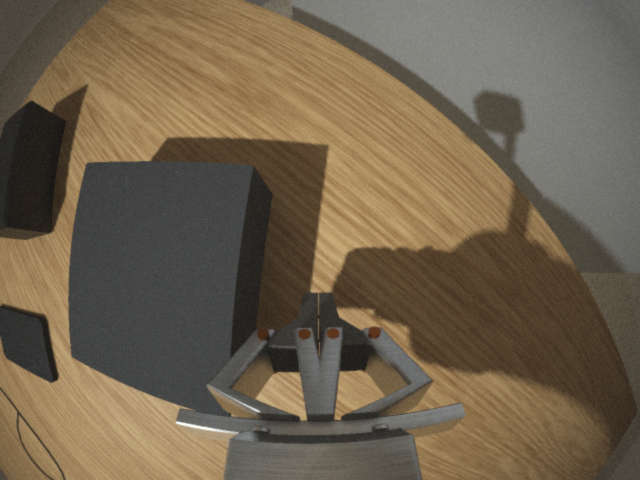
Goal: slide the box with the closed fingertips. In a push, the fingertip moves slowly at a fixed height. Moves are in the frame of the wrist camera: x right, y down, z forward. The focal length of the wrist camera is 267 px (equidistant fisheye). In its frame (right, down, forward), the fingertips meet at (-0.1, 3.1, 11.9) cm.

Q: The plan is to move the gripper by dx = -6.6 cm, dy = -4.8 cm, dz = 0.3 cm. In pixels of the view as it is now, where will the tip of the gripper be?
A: (186, 206)

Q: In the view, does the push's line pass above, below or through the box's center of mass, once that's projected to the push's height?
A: Above it

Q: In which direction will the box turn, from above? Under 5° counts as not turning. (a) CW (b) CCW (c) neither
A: b
